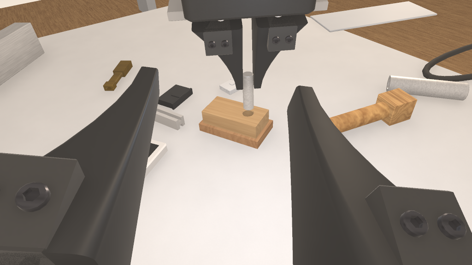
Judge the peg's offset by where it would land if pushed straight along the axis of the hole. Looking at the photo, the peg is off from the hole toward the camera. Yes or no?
Yes
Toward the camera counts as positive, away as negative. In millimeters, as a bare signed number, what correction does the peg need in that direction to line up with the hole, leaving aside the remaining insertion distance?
-9.3
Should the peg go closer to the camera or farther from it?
Farther
